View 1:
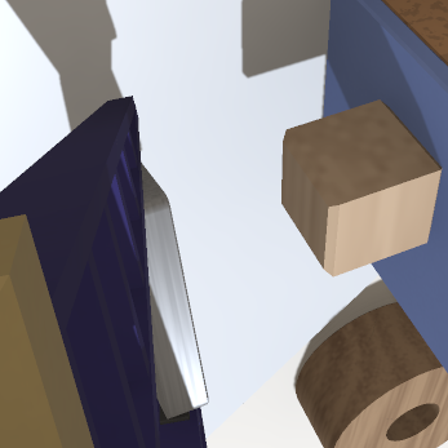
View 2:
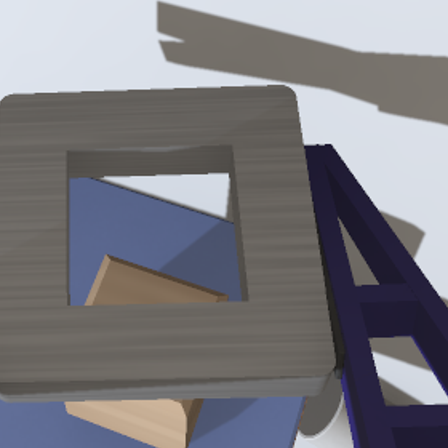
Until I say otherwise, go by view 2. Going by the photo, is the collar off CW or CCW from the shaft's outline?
It's off 22° CCW.

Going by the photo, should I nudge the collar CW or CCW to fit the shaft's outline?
Nudge it 22° CW.

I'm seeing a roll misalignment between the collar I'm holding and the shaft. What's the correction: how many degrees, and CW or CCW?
22° CW

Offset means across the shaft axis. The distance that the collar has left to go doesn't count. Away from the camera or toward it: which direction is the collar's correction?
Away from the camera.

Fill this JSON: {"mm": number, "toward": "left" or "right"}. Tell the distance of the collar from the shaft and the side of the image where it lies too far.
{"mm": 1, "toward": "right"}

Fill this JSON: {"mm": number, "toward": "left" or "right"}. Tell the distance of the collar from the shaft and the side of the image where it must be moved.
{"mm": 1, "toward": "left"}
